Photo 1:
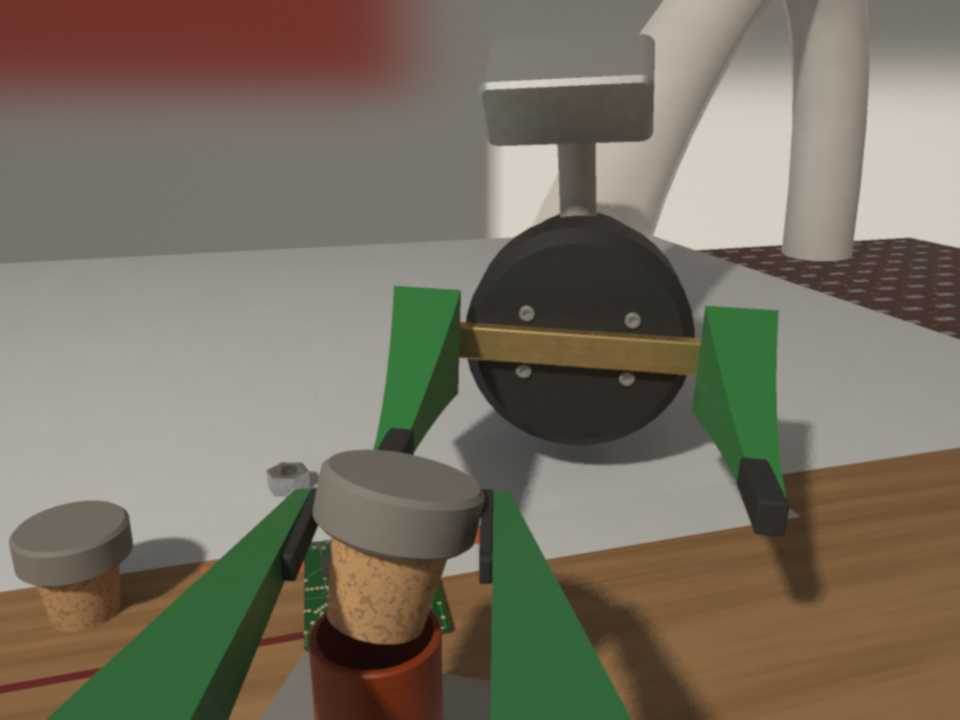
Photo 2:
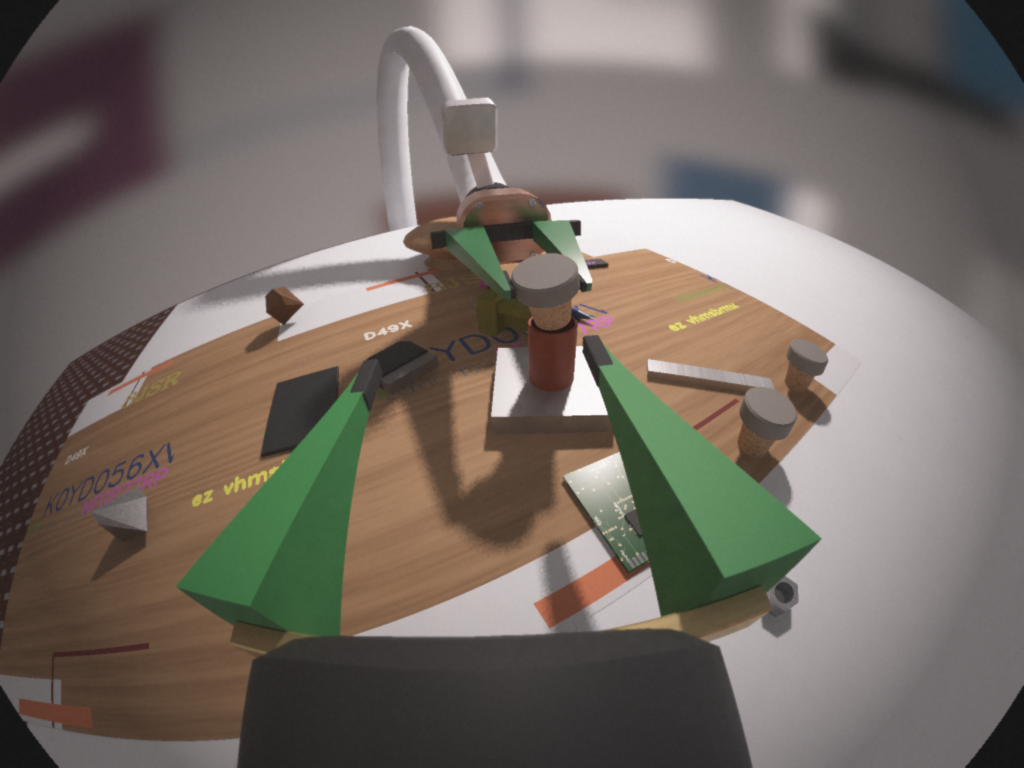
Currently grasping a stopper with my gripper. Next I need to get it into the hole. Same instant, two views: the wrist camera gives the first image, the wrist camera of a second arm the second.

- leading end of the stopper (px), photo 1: (375, 618)
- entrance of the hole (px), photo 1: (375, 630)
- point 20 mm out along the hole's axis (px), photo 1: (370, 528)
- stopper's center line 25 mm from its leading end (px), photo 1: (403, 480)
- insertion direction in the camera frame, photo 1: [0.00, 0.95, 0.31]
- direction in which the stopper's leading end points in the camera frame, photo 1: [-0.21, 0.97, 0.13]
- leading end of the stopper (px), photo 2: (552, 317)
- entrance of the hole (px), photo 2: (552, 322)
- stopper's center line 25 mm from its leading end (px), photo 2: (544, 272)
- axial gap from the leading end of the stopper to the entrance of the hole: 2.5 mm
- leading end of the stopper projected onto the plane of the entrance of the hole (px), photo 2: (552, 322)
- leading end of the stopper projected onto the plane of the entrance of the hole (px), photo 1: (376, 630)

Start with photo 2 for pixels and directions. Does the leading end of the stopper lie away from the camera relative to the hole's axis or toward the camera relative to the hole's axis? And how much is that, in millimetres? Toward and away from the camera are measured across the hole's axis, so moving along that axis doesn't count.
0.0 mm

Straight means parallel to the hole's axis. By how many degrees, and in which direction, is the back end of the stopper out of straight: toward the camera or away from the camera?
14°, toward the camera

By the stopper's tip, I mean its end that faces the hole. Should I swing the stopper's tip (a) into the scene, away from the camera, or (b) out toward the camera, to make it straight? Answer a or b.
b

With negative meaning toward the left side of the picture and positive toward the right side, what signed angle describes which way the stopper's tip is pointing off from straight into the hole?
+8°

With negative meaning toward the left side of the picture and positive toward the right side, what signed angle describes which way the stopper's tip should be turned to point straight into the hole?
-8°
